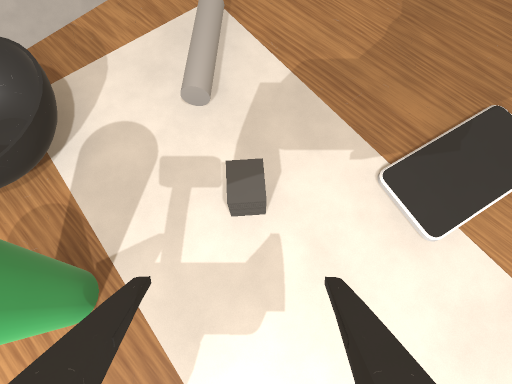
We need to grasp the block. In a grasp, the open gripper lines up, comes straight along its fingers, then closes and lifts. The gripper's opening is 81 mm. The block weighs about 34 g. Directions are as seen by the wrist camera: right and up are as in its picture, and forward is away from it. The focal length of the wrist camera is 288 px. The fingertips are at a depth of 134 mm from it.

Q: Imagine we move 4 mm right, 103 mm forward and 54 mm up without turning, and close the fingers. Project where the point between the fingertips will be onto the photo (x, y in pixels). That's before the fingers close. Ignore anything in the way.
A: (250, 175)

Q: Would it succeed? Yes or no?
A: Yes
